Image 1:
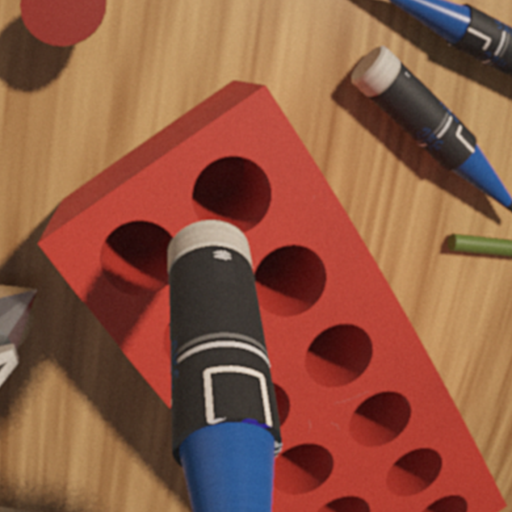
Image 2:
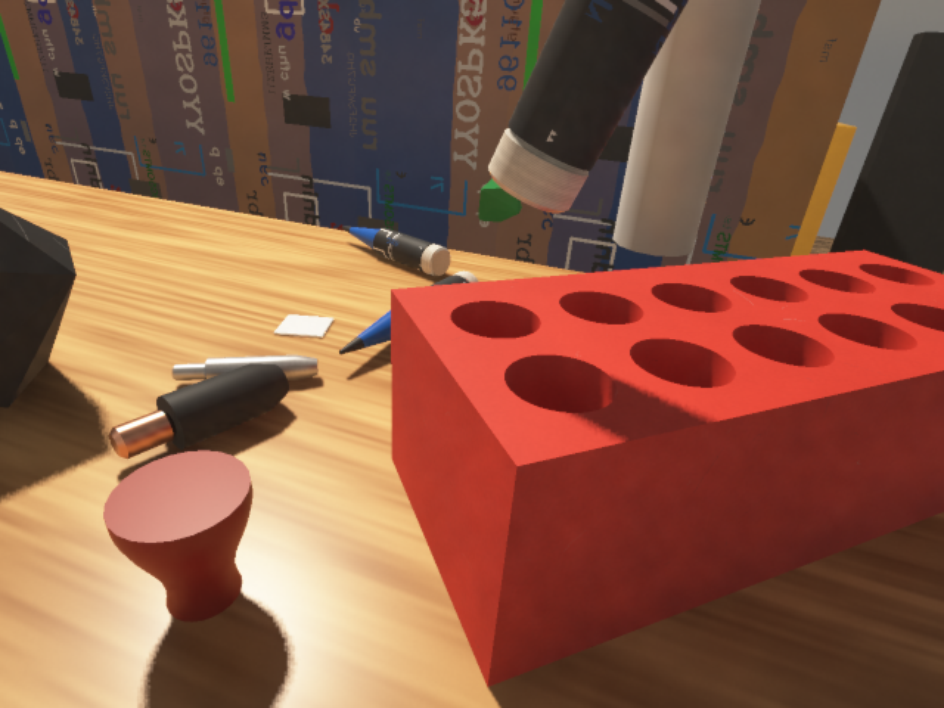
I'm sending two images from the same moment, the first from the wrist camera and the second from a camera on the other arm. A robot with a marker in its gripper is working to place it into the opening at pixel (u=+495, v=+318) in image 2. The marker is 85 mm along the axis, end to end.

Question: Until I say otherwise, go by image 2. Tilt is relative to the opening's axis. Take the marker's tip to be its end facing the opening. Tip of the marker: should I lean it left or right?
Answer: Right.

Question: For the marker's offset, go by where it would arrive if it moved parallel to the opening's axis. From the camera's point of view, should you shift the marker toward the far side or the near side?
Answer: The far side

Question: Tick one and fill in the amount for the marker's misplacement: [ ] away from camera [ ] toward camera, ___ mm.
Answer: Toward camera, 10 mm

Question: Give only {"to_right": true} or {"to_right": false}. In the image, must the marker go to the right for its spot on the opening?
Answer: {"to_right": false}

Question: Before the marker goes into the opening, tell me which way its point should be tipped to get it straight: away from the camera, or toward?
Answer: Toward
